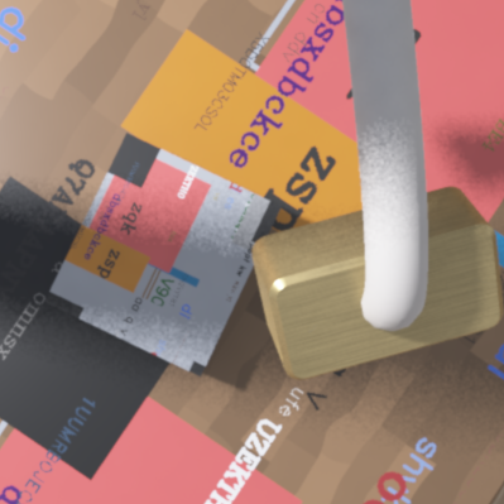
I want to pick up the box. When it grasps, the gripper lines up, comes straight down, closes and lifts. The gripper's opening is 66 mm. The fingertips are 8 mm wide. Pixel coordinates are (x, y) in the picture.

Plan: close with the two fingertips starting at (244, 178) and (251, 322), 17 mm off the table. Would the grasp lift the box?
No
